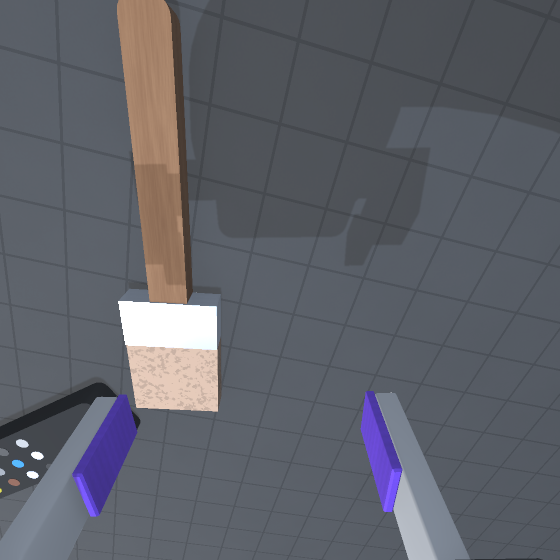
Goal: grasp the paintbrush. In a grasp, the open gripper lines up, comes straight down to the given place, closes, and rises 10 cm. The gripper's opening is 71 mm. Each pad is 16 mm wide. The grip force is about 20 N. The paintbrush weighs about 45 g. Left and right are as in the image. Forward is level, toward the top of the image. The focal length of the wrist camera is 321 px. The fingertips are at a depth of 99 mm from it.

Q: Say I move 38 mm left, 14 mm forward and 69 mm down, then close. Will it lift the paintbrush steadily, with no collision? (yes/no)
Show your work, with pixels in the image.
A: Open fingertips: (105, 277) and (253, 276)
Their height above the table: 8 mm
Way in: clear.
The fingers overlap it by 4 mm from their tips.
Width at the pads: 19 mm
Once gripped, the pads press on it head-on.
Weight: about 45 g
Center of mass: (171, 291), 9 mm horizontally from the middle of where it's gripped
The pads can hold that.
Answer: yes

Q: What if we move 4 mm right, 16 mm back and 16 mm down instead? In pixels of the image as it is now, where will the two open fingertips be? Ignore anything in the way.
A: (169, 410) and (358, 407)

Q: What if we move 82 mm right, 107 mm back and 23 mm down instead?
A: (350, 526) and (487, 524)

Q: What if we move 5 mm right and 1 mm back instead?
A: (149, 416) and (377, 412)
